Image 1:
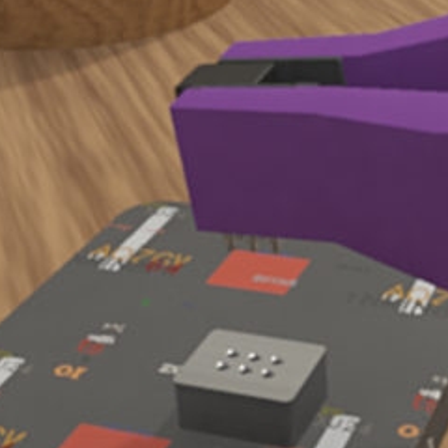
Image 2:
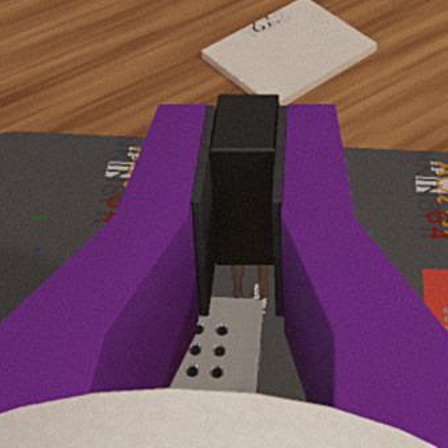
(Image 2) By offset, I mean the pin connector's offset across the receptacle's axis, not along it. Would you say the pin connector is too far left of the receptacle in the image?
No
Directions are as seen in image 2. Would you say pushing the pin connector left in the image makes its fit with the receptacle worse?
No
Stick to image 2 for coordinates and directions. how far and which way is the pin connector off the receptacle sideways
6.3 mm right
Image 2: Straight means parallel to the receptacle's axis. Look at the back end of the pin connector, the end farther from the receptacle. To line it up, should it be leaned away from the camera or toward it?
Toward it
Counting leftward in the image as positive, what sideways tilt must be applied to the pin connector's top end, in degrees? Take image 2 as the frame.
-2°
